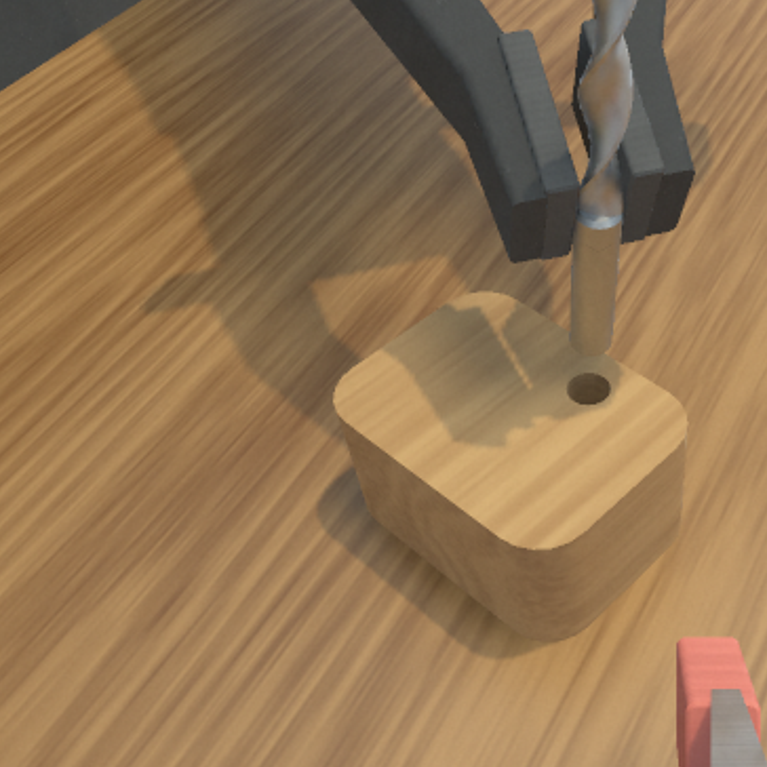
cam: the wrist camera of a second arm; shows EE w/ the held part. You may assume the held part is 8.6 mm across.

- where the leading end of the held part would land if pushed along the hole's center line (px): x=591, y=372
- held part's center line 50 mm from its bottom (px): x=602, y=139
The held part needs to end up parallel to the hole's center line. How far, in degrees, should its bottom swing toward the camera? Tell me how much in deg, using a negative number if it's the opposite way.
7
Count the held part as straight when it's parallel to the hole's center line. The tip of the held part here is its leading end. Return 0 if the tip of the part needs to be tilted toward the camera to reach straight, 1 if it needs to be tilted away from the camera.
0
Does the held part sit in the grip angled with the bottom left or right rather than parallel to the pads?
left
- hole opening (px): x=588, y=388
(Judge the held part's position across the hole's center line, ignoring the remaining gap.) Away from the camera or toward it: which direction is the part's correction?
Toward the camera.
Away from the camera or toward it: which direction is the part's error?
Away from the camera.
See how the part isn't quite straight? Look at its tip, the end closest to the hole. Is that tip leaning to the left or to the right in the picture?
Left
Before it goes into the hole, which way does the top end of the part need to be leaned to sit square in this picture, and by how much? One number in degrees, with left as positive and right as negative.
4°
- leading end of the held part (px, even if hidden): x=590, y=342
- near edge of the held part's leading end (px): x=590, y=355
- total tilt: 8°
